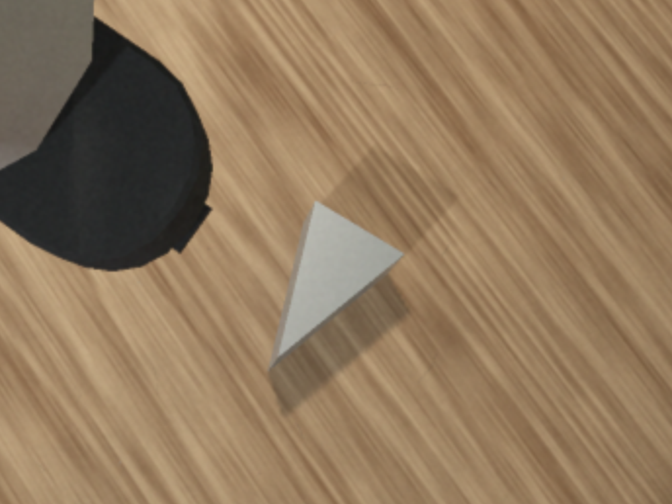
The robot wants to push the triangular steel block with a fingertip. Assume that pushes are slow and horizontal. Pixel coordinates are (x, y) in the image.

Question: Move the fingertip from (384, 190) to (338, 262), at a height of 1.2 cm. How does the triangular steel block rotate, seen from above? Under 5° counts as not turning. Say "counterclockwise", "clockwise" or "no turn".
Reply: no turn
